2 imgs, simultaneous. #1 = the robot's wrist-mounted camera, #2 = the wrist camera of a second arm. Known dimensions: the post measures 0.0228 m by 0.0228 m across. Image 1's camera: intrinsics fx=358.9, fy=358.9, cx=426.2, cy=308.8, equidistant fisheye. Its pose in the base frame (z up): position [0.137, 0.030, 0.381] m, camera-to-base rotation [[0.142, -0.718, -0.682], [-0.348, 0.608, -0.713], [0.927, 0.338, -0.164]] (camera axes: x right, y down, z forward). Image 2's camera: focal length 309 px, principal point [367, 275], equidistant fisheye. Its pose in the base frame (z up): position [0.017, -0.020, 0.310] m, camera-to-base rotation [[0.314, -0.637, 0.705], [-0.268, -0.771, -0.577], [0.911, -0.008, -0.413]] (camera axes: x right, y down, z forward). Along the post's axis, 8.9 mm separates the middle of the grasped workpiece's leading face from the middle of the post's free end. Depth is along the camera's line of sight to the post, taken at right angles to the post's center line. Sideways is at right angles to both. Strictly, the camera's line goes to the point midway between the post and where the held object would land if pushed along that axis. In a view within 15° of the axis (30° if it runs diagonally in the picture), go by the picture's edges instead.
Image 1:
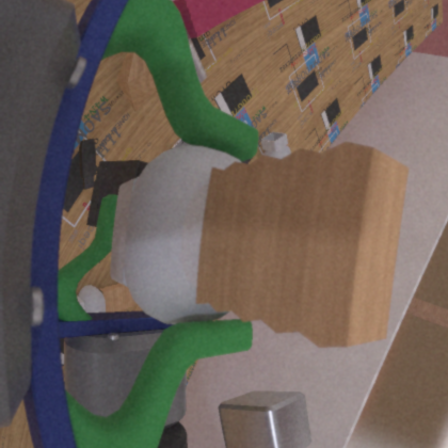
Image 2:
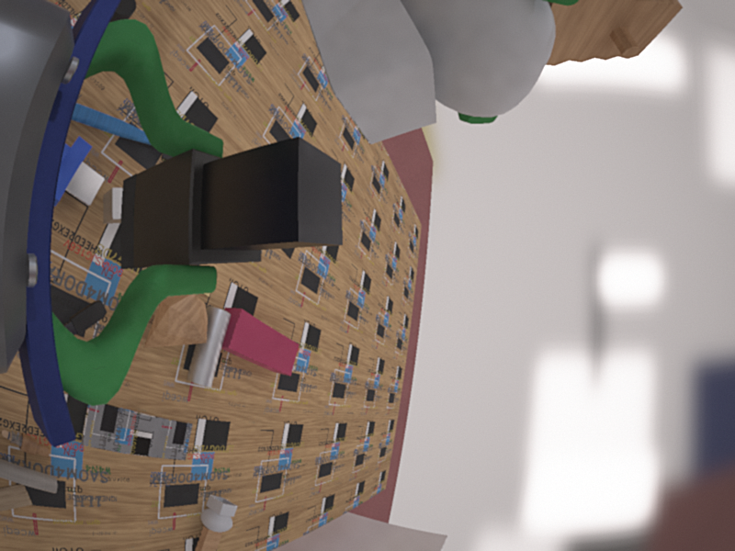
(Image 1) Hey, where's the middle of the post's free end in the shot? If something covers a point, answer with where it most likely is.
[199, 207]

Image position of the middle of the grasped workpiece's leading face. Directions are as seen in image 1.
[154, 234]

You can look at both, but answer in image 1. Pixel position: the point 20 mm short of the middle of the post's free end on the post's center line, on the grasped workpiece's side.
[235, 213]

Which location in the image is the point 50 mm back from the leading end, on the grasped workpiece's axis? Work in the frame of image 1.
[232, 237]

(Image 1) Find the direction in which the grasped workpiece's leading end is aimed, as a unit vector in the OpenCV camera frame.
[-0.89, -0.17, 0.43]

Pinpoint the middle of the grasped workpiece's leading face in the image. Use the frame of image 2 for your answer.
[337, 72]

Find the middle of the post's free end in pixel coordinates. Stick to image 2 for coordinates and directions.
[323, 196]

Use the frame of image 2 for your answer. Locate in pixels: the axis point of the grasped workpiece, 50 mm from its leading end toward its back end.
[545, 20]

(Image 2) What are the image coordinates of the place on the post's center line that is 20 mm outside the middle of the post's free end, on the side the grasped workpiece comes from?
[406, 187]

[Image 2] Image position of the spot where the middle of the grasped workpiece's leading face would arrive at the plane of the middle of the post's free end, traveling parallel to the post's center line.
[301, 82]

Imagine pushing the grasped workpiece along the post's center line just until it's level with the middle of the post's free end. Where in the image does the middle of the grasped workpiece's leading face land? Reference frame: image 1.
[140, 230]

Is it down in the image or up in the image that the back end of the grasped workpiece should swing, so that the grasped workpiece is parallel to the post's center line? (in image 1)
down

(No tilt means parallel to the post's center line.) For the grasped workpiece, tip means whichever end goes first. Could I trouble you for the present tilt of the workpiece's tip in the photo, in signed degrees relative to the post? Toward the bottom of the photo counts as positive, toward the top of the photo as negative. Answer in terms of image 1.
+5°

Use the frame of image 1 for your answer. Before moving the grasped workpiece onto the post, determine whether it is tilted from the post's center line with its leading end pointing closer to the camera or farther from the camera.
farther

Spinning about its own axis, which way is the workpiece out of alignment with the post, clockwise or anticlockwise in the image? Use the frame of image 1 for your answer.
It's out anticlockwise.

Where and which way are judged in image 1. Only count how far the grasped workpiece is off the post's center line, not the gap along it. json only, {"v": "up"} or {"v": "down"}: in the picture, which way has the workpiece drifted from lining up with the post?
{"v": "down"}

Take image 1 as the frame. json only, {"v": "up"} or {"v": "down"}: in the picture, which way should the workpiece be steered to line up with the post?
{"v": "up"}

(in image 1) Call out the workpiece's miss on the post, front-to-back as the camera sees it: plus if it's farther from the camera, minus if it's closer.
-25.4 mm
